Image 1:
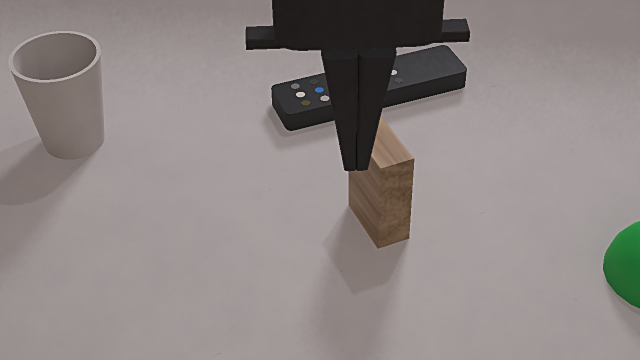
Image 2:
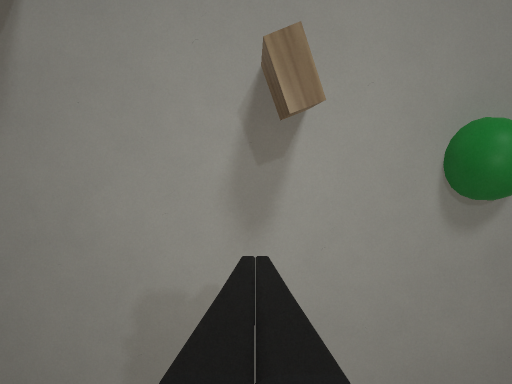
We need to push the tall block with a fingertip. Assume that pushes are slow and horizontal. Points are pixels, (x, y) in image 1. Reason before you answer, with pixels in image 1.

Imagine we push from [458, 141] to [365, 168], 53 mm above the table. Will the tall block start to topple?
Center of mass: [379, 182]
The push is 53 mm up, and the edge of the base is 12 mm past the center of mass.
Tipping takes table friction over about 0.2, and most tables have more.
Answer: Yes
